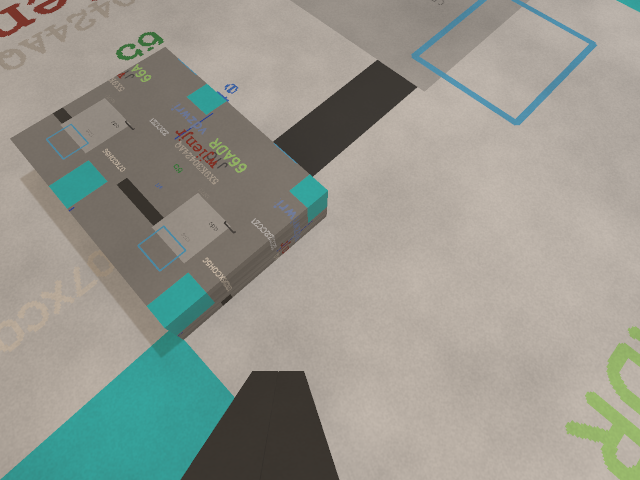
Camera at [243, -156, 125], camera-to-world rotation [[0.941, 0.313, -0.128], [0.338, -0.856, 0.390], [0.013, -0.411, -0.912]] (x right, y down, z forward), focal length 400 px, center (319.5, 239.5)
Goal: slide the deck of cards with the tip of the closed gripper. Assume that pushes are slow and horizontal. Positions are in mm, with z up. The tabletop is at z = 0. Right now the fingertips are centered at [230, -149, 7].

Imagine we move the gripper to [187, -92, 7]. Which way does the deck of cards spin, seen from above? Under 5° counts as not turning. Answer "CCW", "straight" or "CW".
CCW

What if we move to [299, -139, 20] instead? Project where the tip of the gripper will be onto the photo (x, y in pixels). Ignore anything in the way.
[557, 434]
